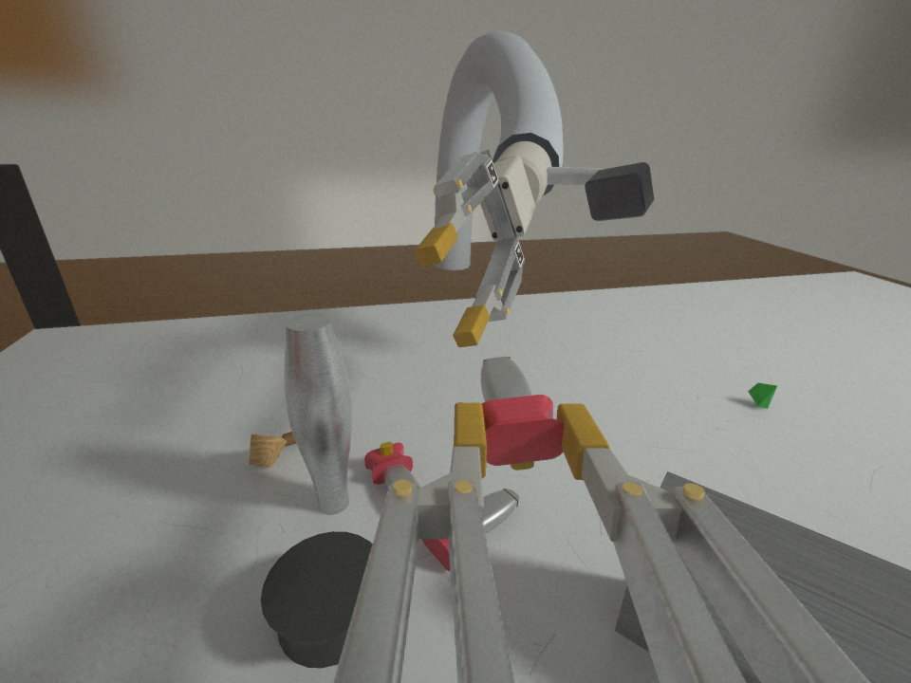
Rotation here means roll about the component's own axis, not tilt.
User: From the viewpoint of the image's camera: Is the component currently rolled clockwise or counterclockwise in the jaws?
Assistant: Counterclockwise
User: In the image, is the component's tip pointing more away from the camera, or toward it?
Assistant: Away
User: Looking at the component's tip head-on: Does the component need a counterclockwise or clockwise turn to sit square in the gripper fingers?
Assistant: Counterclockwise
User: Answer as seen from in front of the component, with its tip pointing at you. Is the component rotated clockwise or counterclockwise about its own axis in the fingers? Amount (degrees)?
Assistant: 5.7° clockwise
